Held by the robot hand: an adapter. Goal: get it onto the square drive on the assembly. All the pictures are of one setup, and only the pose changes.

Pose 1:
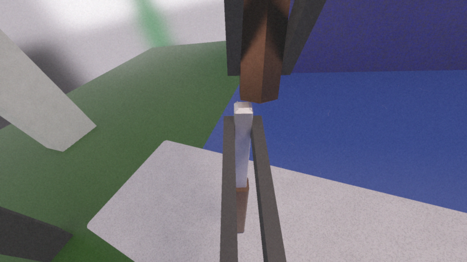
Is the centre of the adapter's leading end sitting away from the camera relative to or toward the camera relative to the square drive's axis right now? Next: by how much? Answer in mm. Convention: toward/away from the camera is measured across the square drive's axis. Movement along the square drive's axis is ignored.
Away, 5.4 mm

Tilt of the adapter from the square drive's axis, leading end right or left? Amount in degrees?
Right, 2.0°
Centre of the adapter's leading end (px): [257, 96]
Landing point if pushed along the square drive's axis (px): [257, 99]
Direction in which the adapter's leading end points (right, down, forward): [0.02, 0.85, 0.52]
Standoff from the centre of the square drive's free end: 2.2 mm

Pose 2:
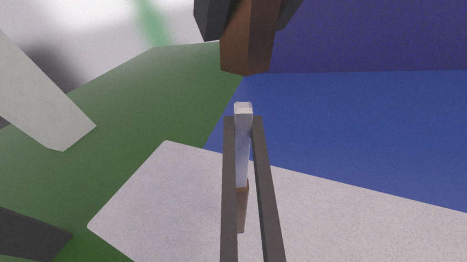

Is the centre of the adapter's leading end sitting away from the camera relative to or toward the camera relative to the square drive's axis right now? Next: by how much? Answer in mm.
Toward, 3.6 mm

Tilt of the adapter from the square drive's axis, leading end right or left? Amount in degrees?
Left, 1.4°
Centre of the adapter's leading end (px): [243, 65]
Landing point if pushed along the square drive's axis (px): [242, 108]
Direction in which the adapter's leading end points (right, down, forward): [-0.02, 0.72, 0.69]
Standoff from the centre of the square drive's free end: 21.2 mm

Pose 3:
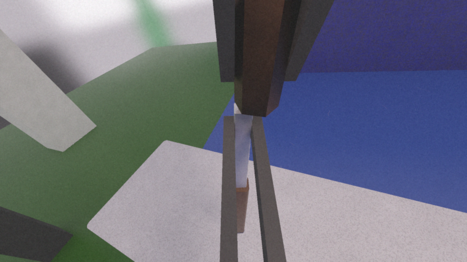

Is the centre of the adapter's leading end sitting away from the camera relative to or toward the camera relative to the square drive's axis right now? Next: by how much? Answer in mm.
Toward, 2.7 mm

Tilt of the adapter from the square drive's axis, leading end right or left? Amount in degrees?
Right, 0.3°
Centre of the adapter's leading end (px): [255, 104]
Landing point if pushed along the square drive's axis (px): [255, 108]
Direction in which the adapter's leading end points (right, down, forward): [0.02, 0.71, 0.71]
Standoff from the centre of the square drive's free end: 2.5 mm

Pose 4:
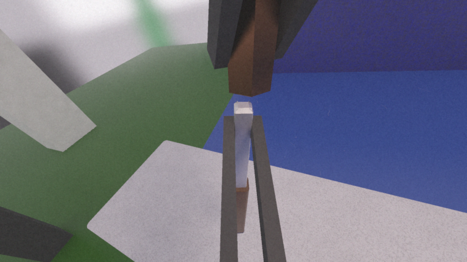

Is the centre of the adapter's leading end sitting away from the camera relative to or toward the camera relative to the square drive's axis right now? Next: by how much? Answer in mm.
Away, 0.2 mm

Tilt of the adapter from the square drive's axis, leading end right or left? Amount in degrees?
Right, 1.5°
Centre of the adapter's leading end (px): [248, 87]
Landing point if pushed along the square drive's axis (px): [247, 104]
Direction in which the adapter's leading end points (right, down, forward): [0.03, 0.79, 0.61]
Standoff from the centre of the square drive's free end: 9.6 mm
